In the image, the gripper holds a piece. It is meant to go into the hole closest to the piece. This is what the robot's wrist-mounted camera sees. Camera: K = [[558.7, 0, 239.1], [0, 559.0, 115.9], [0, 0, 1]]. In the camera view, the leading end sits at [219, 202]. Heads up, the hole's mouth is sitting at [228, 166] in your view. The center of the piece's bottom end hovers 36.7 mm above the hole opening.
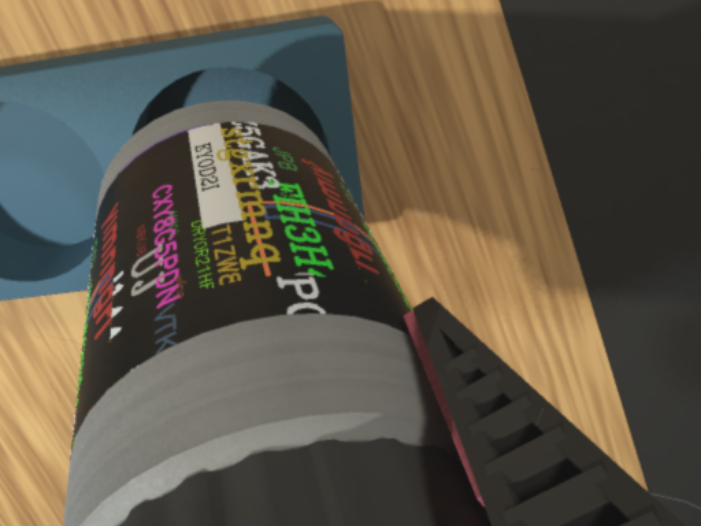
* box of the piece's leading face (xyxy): [107, 104, 326, 283]
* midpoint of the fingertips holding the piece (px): [267, 442]
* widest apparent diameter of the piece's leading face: 221 px
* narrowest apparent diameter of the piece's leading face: 175 px
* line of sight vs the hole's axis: 21.6°
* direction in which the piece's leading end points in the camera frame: [-0.15, -0.48, 0.86]
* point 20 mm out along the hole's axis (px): [224, 191]
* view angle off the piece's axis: 38.1°
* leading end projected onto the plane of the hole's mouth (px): [229, 154]
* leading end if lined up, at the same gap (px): [219, 216]
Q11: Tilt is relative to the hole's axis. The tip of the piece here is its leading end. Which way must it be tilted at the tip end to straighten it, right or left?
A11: right
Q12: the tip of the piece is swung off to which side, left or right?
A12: left
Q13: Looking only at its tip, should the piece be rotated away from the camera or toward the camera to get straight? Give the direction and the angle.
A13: Away from the camera, 10.7°
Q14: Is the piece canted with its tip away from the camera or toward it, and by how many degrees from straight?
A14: Tip toward the camera, 10.7°
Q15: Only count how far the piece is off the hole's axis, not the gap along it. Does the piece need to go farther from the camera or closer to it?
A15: Farther from the camera, by 4.2 mm.
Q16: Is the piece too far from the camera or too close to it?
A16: Too close to the camera, by 4.2 mm.
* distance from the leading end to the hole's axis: 4.2 mm
